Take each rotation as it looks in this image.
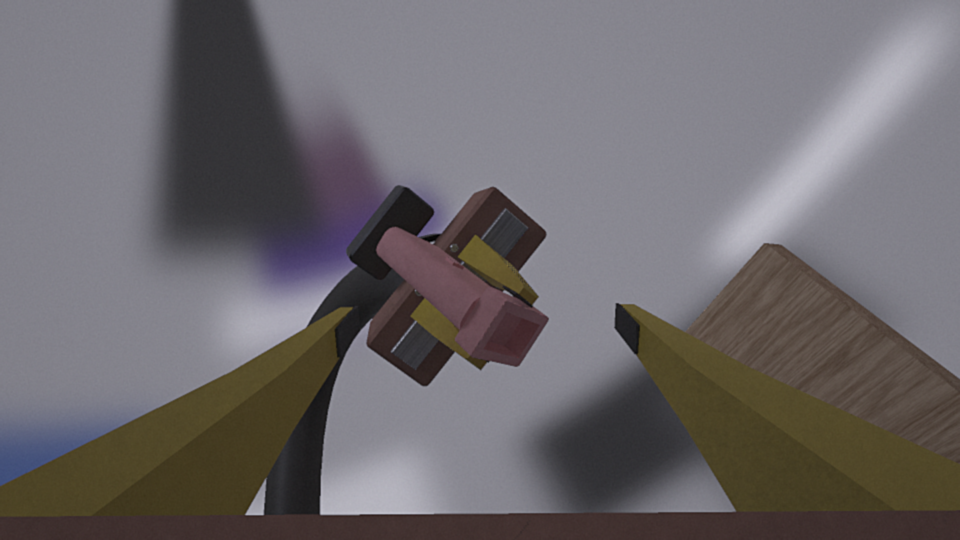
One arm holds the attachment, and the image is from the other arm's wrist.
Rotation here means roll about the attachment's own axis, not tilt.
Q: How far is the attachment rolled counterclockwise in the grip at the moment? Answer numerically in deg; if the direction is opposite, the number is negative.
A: 10

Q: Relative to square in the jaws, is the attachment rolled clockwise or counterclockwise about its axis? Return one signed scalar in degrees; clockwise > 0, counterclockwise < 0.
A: -10
